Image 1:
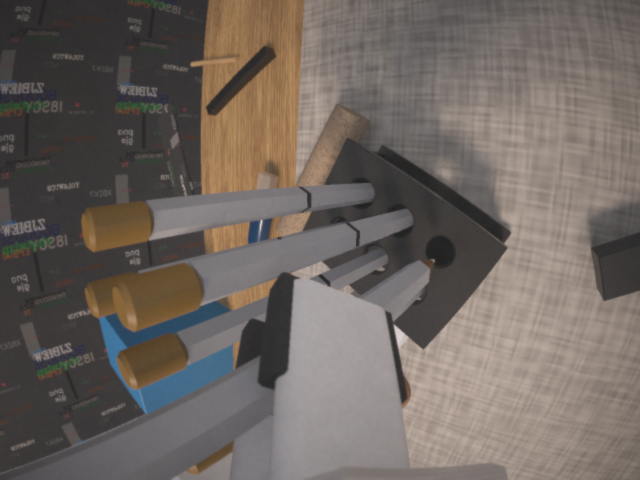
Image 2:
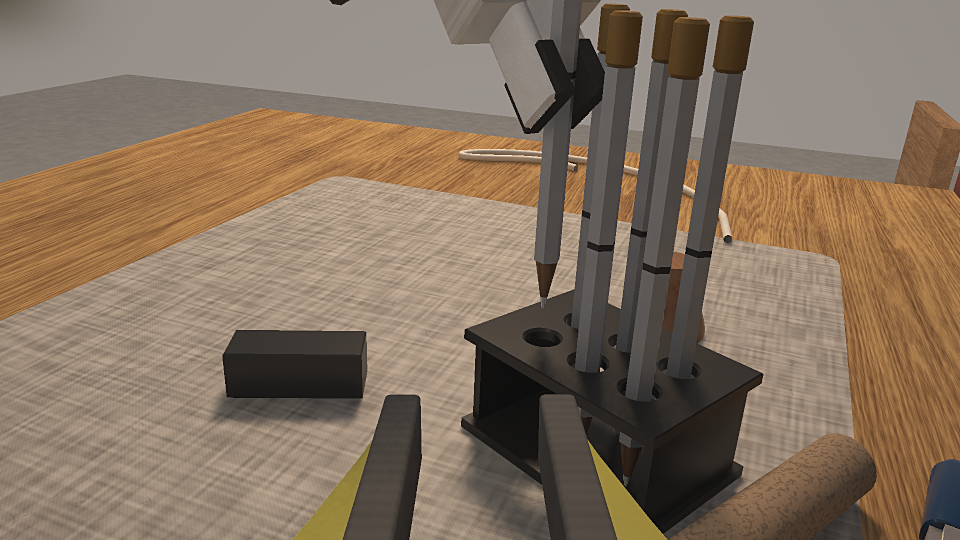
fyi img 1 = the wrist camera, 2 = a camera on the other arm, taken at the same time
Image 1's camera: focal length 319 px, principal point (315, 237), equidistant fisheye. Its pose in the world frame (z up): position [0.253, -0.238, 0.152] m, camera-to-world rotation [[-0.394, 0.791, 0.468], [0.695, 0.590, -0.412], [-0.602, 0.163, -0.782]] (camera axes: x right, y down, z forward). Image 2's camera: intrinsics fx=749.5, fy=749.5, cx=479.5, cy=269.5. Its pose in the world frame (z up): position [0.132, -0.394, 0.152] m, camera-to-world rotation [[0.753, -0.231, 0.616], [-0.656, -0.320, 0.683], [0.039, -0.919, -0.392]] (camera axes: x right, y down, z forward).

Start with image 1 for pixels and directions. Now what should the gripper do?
It's lined up and straight, so push it straight in.

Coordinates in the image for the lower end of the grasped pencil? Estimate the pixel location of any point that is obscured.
(433, 260)

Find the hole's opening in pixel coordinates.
(439, 251)

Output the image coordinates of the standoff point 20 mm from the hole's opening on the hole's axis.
(422, 264)

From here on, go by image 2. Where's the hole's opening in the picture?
(542, 337)

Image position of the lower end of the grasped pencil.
(542, 307)

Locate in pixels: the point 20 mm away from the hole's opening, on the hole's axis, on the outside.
(547, 280)

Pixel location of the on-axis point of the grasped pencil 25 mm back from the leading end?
(548, 234)

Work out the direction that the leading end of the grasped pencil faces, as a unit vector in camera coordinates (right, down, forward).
[-0.04, 0.92, 0.39]

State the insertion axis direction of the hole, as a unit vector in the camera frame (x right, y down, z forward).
[-0.04, 0.92, 0.39]

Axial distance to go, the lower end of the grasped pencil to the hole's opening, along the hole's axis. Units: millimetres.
9.9 mm

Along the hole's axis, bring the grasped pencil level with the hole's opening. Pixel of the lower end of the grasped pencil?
(540, 335)

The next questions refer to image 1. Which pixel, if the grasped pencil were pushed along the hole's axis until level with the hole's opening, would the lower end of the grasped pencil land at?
(441, 254)
